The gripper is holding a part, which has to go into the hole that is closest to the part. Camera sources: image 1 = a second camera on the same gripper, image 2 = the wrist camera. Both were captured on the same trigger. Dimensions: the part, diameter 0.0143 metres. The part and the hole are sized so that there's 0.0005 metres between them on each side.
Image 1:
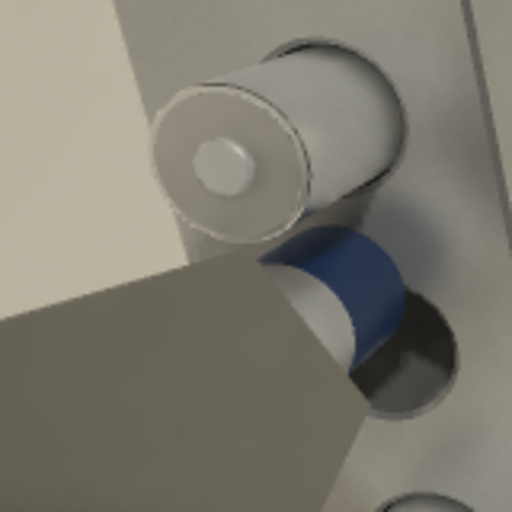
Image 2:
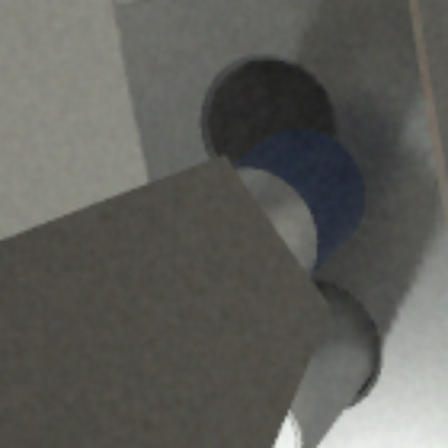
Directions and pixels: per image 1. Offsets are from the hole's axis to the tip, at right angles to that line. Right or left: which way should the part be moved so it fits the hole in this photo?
right
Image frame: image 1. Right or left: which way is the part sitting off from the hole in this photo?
left
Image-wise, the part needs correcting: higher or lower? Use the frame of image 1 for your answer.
Lower
